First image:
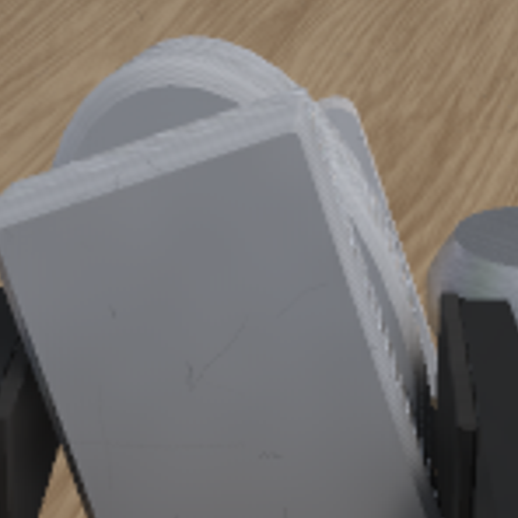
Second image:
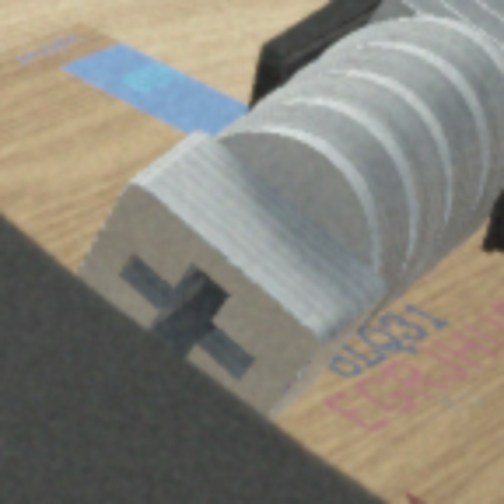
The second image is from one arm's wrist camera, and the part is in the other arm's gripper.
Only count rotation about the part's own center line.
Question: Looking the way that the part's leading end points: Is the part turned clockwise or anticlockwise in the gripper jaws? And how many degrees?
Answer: anticlockwise, 20 degrees

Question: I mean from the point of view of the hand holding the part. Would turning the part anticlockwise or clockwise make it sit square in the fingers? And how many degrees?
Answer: clockwise, 20 degrees

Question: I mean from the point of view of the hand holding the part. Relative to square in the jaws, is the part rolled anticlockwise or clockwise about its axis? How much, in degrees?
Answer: anticlockwise, 20 degrees
